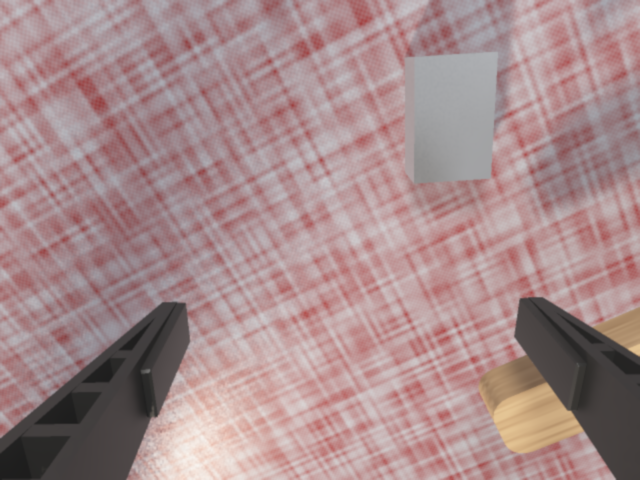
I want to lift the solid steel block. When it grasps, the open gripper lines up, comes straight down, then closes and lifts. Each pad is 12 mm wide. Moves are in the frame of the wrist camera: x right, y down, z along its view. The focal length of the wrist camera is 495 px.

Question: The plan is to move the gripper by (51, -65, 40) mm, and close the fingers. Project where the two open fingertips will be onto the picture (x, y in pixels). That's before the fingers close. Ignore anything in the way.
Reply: (366, 115) and (616, 113)

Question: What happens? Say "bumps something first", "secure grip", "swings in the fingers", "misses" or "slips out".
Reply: secure grip

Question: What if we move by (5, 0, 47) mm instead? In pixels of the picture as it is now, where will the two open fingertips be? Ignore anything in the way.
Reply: (237, 300) and (479, 297)

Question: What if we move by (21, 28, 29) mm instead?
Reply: (276, 393) and (543, 388)

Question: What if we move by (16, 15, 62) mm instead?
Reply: (271, 333) and (494, 330)

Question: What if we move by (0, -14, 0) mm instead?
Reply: (188, 269) and (515, 265)
